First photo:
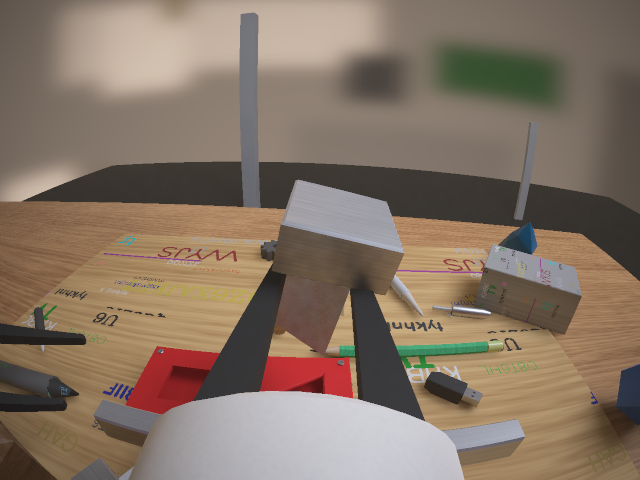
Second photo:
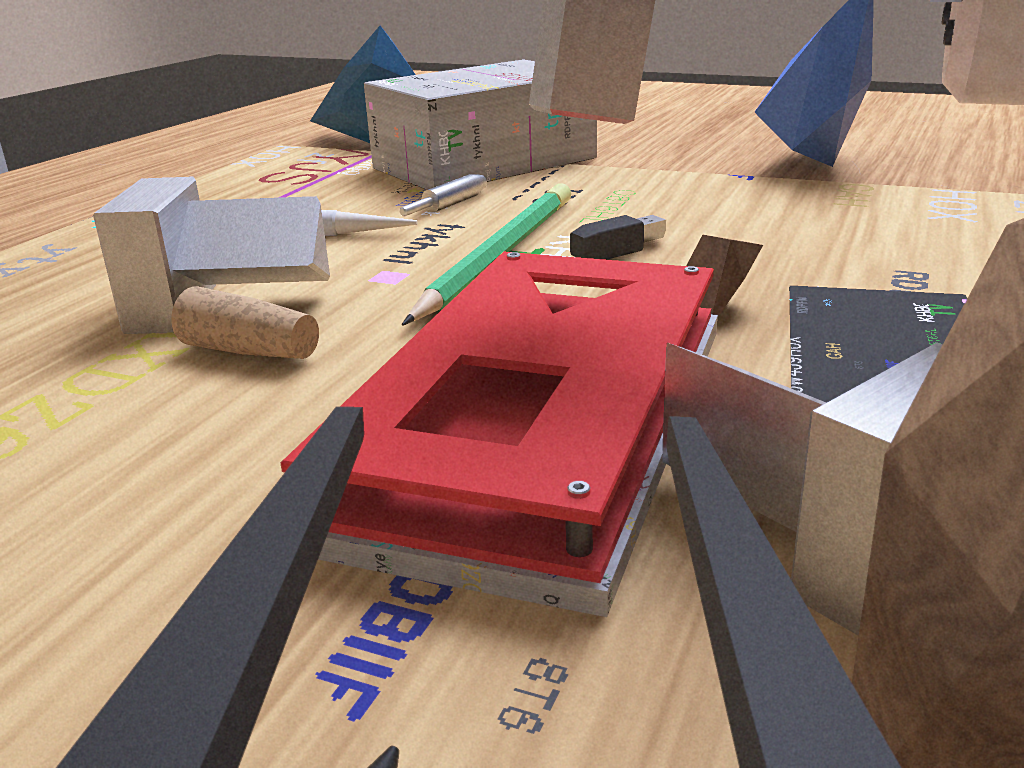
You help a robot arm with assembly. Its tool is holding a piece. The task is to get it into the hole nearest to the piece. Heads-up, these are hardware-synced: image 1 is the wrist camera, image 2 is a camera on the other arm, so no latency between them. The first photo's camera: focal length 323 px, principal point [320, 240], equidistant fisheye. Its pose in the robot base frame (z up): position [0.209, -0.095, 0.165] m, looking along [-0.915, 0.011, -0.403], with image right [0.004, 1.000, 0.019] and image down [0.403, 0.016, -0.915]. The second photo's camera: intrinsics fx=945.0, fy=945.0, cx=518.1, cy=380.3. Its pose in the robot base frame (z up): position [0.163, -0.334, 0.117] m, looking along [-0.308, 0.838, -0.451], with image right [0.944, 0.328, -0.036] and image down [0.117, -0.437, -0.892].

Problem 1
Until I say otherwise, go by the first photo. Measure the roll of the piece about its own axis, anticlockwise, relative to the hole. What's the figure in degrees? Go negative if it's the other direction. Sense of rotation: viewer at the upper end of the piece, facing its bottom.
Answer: -2
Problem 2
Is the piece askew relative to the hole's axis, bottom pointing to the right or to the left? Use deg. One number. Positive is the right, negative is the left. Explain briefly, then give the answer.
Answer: Bottom at [306, 330]
50 mm back along its center line: [334, 239]
If it were straight, that would be at [306, 229]
The difference has a component of 28.0 px to the right
At about 2.63 px/mm, that's 28.0 / 2.63 = 10.6 mm
Its upper end leans asin(10.6 / 50) = 12° that way, so its bottom points to the left
Answer: -12
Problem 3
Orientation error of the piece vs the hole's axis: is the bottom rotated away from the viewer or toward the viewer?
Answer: Away
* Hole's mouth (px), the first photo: [307, 393]
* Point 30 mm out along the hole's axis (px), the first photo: [307, 355]
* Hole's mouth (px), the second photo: [571, 288]
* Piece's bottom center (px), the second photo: [570, 116]
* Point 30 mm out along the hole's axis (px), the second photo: [570, 181]
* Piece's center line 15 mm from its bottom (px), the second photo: [579, 54]
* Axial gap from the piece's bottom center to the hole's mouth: 46.9 mm
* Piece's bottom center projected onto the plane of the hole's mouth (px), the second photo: [572, 288]
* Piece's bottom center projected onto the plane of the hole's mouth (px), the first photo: [307, 393]
